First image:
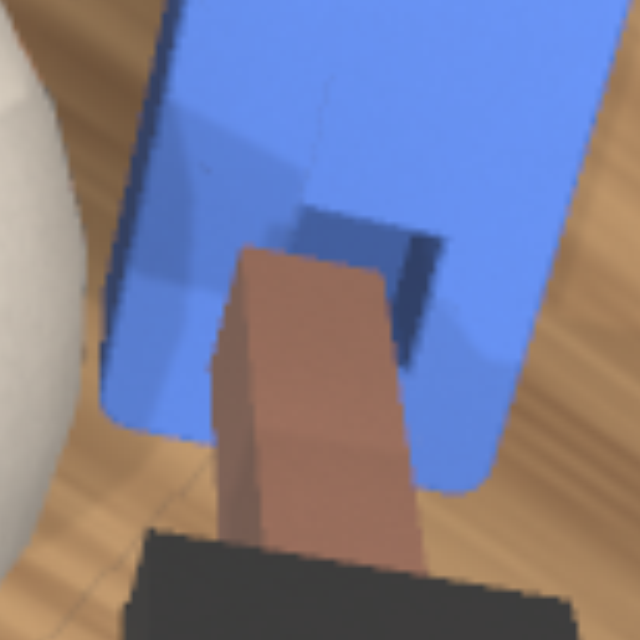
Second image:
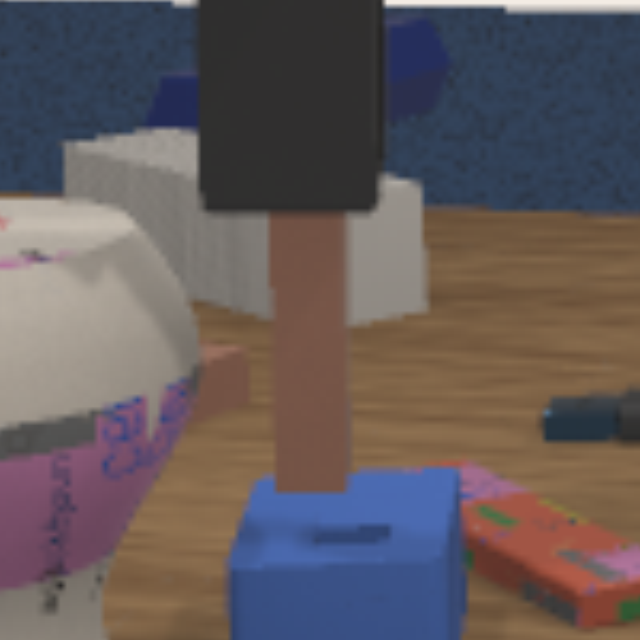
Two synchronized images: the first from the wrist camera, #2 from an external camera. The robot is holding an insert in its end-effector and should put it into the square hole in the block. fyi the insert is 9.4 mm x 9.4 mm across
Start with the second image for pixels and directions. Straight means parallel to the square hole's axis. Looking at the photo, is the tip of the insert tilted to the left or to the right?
To the left.
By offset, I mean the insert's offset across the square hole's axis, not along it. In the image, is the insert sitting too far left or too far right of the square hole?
Left
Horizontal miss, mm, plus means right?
-4.6 mm
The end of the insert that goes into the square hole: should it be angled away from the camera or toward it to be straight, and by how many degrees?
Toward the camera, 9°
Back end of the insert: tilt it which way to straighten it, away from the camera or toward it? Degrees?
Away from the camera, 9°
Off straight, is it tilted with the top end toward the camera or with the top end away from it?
Top toward
